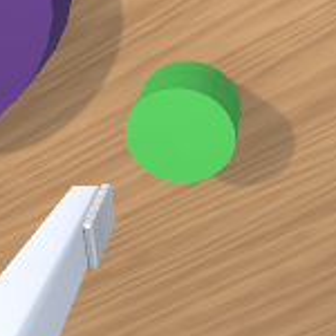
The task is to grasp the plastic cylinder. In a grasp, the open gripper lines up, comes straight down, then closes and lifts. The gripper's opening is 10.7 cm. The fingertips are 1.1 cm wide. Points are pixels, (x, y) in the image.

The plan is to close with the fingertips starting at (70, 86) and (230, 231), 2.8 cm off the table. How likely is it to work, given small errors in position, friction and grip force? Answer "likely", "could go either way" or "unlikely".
could go either way
